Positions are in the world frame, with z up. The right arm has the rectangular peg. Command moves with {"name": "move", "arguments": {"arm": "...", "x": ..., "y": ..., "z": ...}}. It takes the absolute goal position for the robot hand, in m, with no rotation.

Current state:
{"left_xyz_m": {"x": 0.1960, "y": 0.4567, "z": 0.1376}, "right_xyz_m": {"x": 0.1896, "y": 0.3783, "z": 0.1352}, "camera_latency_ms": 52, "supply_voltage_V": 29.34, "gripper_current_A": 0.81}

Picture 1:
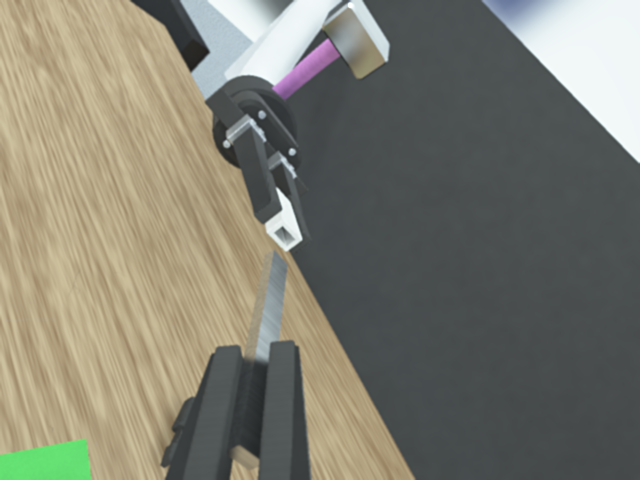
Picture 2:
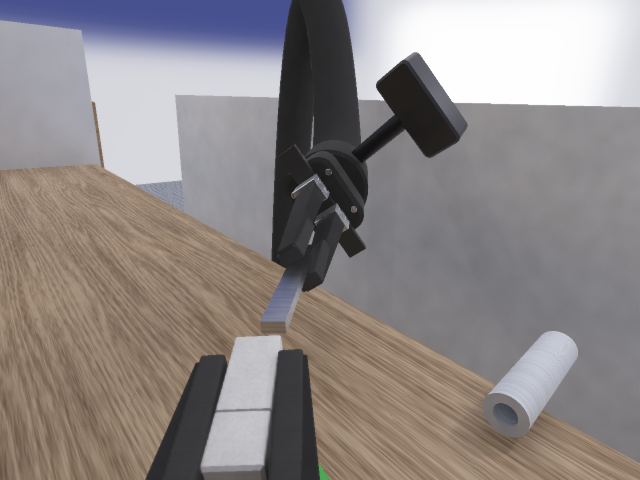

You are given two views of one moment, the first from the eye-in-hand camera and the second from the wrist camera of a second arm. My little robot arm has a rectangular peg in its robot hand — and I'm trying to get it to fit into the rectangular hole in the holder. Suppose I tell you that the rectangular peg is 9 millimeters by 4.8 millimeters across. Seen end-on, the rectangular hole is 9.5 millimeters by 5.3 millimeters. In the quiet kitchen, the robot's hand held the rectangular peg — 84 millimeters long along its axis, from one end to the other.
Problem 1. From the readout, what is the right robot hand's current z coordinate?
0.1352
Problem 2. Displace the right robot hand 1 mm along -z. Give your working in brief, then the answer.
Now at {"x": 0.1896, "y": 0.3783, "z": 0.1352}
Move by {"x": 0.0000, "y": 0.0000, "z": -0.0010}
x: 0.1896 + 0.0000 = 0.1896
y: 0.3783 + 0.0000 = 0.3783
z: 0.1352 - 0.0010 = 0.1342
=> {"name": "move", "arguments": {"arm": "right", "x": 0.1896, "y": 0.3783, "z": 0.1342}}
